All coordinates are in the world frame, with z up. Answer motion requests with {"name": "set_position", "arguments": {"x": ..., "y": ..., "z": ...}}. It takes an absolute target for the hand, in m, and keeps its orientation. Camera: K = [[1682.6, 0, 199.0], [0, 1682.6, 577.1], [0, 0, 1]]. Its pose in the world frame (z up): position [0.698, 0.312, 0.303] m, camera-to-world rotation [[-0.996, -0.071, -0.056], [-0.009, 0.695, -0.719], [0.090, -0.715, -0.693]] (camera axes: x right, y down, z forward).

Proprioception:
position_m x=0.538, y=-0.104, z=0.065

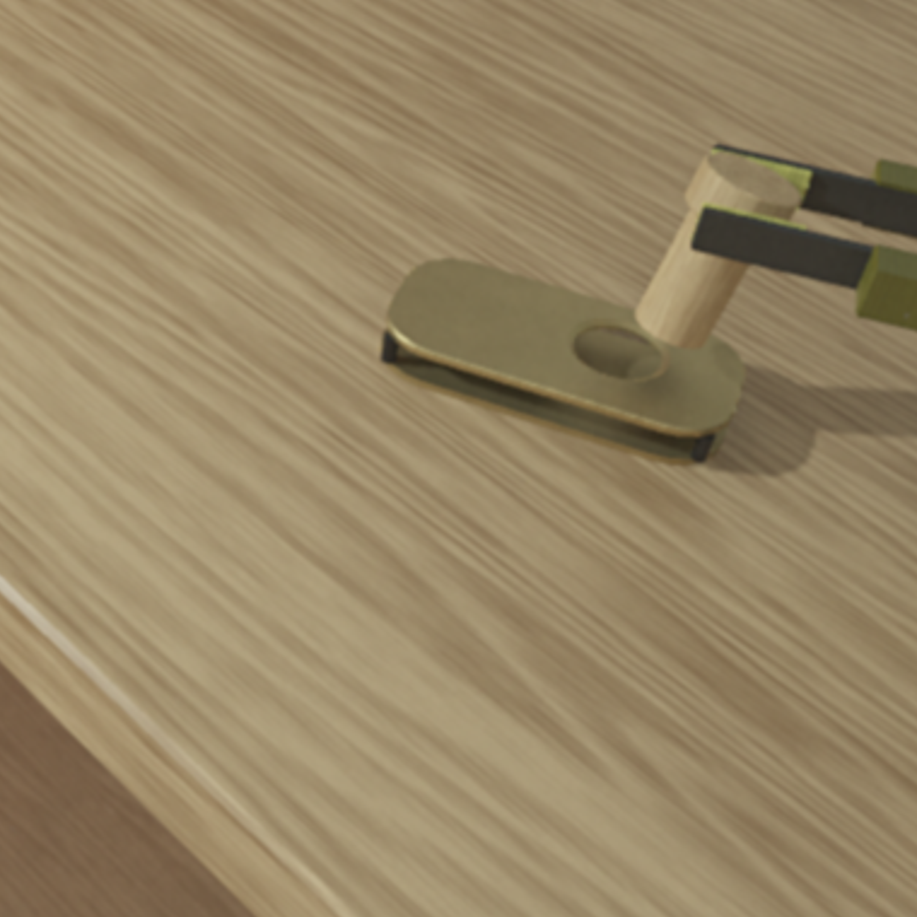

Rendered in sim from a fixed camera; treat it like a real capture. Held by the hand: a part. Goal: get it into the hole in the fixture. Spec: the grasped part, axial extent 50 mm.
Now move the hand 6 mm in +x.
{"name": "set_position", "arguments": {"x": 0.544, "y": -0.104, "z": 0.065}}
